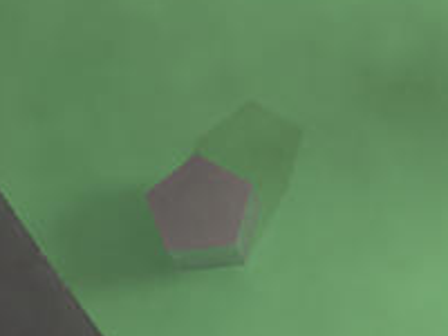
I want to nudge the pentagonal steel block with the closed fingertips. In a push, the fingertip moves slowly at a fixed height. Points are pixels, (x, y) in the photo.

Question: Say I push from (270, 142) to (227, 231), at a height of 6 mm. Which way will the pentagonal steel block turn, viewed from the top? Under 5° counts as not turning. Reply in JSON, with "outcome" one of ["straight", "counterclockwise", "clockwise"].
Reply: {"outcome": "clockwise"}
